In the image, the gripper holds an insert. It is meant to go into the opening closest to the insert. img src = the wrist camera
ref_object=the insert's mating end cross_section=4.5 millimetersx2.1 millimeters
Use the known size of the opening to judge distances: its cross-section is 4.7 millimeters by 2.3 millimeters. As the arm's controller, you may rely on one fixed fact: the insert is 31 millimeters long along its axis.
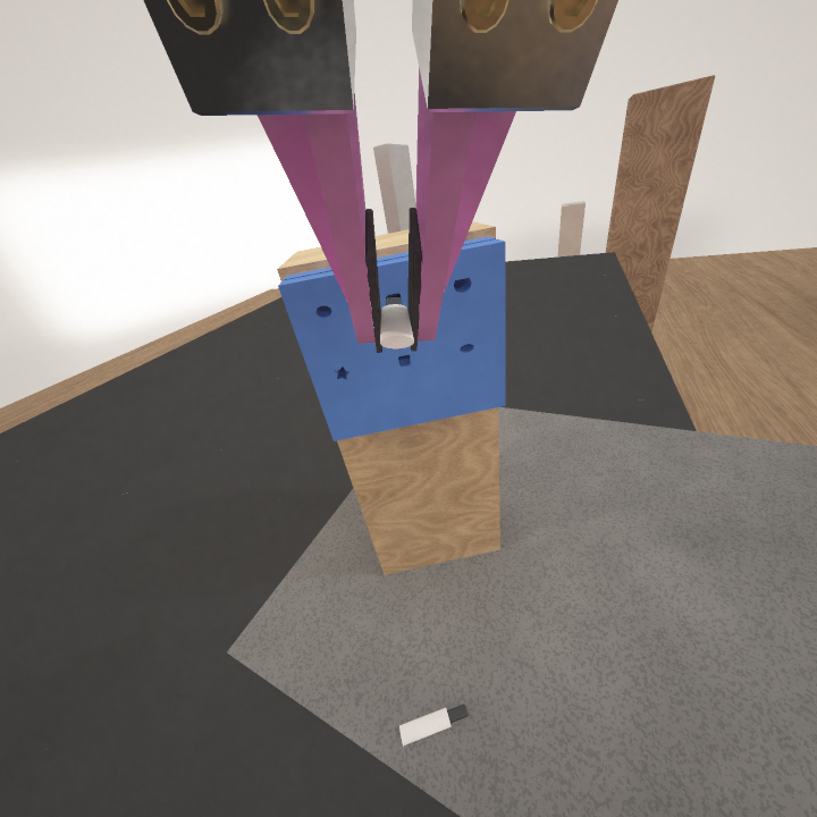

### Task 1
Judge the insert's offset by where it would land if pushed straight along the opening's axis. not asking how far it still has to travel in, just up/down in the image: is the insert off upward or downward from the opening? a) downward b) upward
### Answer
b

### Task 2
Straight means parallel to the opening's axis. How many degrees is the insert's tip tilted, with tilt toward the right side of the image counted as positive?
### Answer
4°

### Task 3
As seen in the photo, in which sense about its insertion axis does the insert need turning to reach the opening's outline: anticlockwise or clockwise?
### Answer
anticlockwise

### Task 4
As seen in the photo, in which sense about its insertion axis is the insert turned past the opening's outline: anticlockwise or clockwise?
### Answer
clockwise

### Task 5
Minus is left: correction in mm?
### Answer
1.2 mm

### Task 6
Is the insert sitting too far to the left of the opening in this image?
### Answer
Yes
